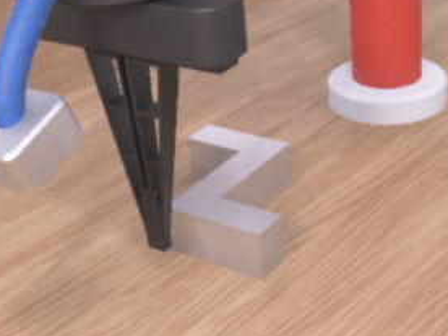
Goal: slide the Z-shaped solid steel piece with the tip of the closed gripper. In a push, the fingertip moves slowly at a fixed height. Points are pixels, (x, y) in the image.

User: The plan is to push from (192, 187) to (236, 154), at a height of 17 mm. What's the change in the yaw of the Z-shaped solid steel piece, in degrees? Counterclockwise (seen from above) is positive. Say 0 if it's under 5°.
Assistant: -7

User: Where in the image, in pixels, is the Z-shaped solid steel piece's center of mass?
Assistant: (232, 194)
